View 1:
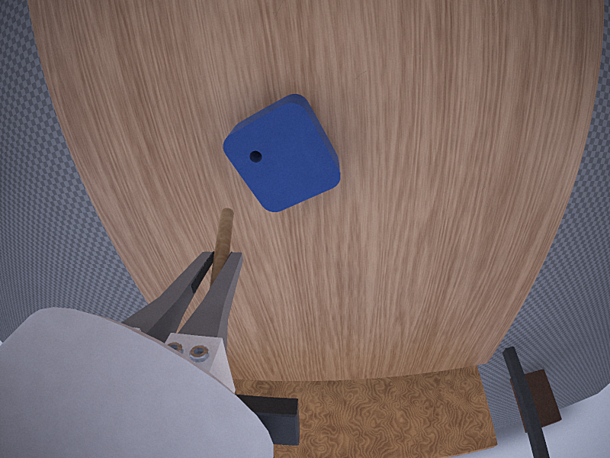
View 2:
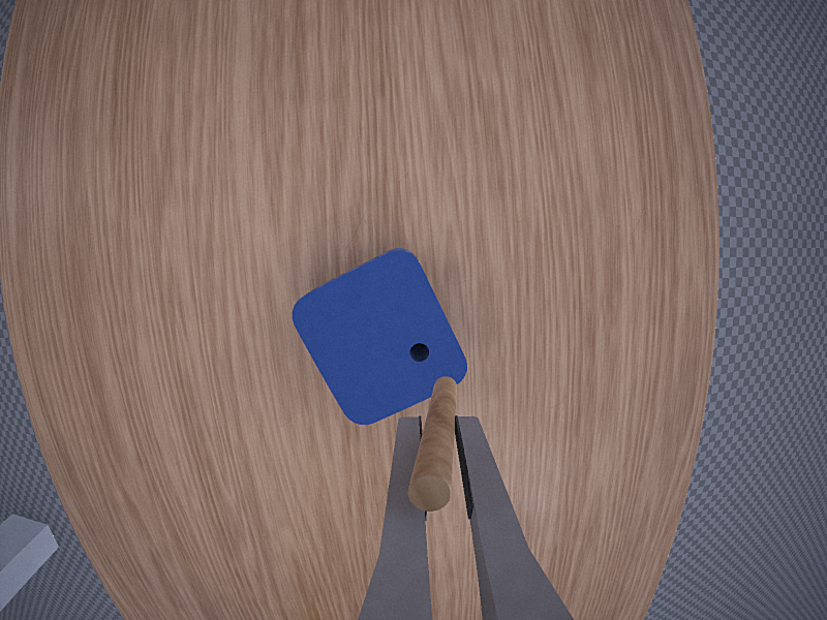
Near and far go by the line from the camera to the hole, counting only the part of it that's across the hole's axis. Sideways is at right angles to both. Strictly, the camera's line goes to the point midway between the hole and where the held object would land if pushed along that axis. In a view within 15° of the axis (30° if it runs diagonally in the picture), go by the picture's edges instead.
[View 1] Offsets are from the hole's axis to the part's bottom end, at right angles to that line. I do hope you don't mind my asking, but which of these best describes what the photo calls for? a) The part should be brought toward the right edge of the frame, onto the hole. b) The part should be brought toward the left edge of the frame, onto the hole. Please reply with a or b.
a
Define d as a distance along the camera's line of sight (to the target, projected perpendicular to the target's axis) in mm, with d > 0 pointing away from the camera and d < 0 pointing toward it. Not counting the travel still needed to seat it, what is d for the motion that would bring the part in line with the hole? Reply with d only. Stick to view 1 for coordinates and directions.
-9.1
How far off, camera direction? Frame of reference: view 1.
9.1 mm too far from the camera.
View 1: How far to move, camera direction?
9.1 mm toward the camera.
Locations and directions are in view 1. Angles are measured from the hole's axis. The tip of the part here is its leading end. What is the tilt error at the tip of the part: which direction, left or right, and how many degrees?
Left, 9°
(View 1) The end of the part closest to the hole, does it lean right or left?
It leans left.
